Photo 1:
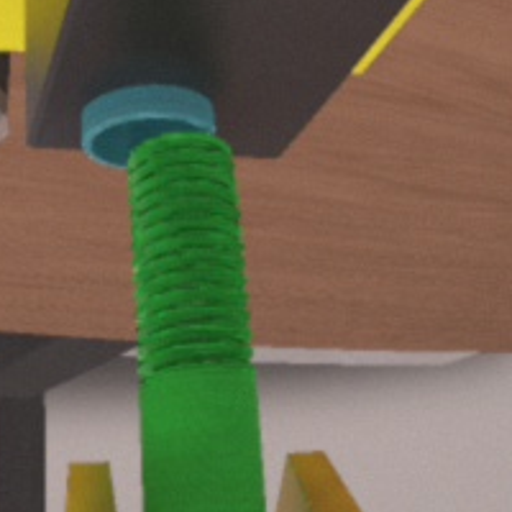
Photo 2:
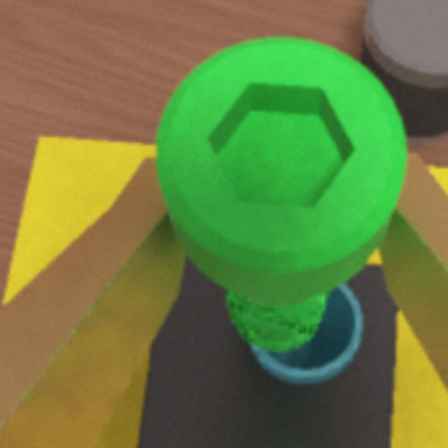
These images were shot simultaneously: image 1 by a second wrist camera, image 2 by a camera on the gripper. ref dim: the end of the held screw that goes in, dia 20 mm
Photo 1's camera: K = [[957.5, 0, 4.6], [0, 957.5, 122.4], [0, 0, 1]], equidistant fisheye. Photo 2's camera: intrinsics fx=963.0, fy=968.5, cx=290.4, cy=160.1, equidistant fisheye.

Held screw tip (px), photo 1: x=179, y=157
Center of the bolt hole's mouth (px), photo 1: x=149, y=144
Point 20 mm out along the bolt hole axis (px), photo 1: x=155, y=249
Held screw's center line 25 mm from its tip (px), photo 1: x=190, y=282
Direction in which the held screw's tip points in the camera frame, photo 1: [0.02, -0.84, 0.55]
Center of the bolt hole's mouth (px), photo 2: x=305, y=321
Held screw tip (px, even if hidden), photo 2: x=276, y=306
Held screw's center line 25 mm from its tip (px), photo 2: x=277, y=278
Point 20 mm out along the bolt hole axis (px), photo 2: x=307, y=288
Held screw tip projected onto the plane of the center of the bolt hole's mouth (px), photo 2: x=276, y=308
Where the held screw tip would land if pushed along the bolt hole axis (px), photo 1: x=179, y=150
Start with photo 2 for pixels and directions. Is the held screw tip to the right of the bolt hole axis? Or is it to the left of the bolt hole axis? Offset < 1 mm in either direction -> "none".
Left
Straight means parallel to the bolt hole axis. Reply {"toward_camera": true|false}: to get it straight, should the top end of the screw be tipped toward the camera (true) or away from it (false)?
{"toward_camera": false}
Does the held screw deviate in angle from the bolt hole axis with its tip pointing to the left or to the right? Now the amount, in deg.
1 degree left
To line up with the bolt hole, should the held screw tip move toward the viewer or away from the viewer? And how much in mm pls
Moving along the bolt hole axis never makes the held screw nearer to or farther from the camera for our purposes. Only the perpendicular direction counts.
2.7 mm toward
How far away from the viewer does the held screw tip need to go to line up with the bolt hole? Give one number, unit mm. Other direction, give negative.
-2.7
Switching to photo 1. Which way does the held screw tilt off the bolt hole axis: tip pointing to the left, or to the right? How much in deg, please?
1 degree left
